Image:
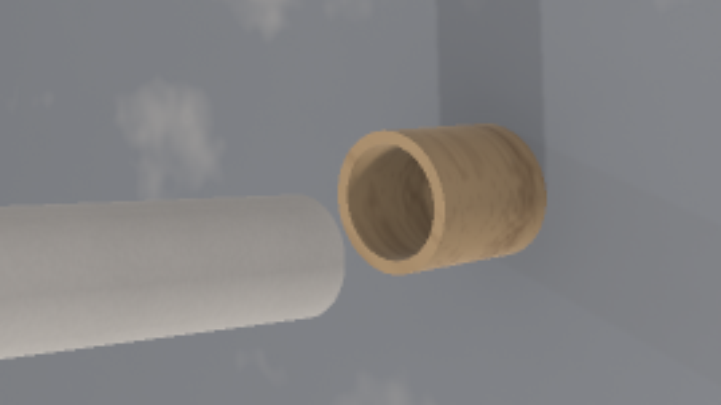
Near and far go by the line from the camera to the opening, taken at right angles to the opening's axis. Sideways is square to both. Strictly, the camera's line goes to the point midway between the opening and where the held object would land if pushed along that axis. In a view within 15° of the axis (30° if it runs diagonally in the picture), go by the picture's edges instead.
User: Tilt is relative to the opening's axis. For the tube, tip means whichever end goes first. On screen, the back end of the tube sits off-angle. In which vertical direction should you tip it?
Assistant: Down
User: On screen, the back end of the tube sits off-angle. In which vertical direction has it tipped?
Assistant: Up
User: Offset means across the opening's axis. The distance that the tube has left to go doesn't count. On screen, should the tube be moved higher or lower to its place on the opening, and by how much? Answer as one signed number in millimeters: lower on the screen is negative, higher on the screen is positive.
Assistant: +5 mm
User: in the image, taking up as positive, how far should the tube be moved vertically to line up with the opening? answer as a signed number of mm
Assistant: +5 mm
